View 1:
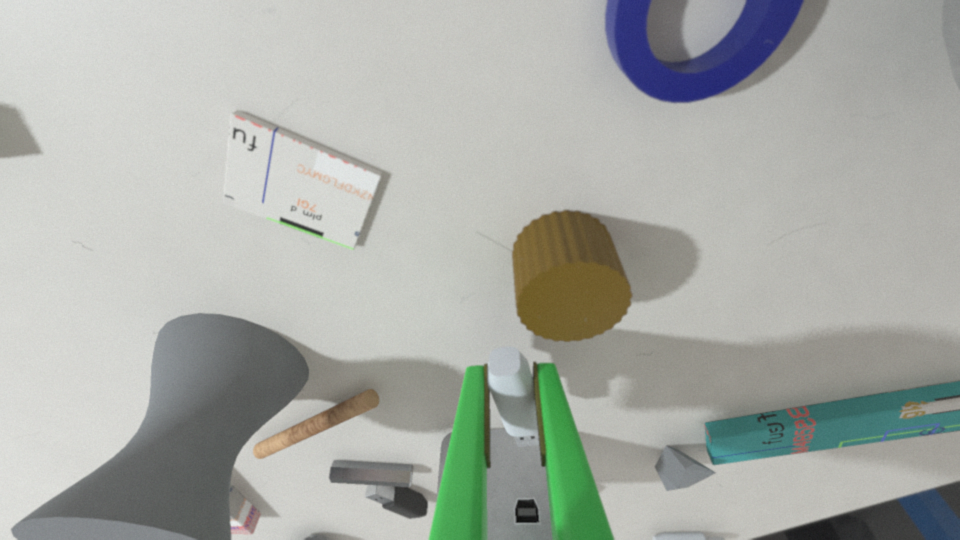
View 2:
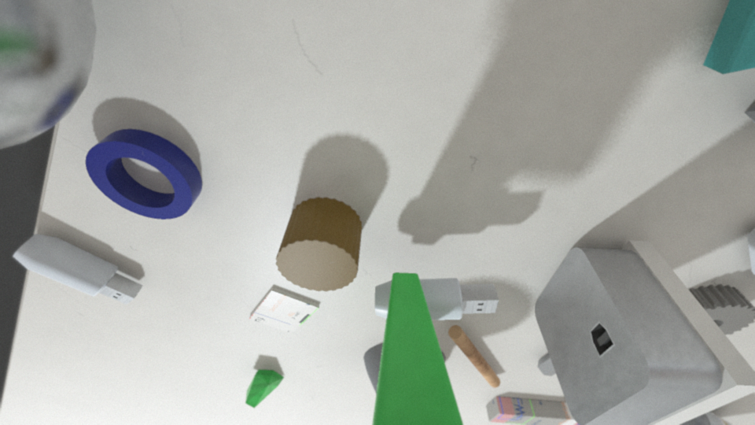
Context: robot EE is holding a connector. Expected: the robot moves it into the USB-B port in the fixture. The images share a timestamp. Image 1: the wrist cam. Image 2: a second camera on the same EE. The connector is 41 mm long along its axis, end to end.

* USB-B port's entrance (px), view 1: (526, 510)
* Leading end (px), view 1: (529, 435)
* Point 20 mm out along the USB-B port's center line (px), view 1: (525, 488)
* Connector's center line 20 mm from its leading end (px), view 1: (518, 403)
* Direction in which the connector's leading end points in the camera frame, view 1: [0.24, 0.74, 0.63]
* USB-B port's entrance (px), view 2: (600, 338)
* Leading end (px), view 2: (494, 297)
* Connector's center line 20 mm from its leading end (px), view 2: (436, 298)
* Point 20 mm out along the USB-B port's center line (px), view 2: (539, 335)
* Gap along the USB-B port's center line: 32 mm
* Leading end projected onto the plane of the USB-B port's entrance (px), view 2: (587, 301)
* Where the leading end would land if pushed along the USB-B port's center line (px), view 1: (531, 476)

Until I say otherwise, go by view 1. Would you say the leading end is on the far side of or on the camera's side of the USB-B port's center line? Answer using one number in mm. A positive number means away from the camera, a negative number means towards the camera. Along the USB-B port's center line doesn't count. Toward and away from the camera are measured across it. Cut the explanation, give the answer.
+12

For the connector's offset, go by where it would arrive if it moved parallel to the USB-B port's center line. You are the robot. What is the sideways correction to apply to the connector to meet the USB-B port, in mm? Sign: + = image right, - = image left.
-2 mm

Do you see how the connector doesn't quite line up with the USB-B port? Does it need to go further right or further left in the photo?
It needs to go further left.
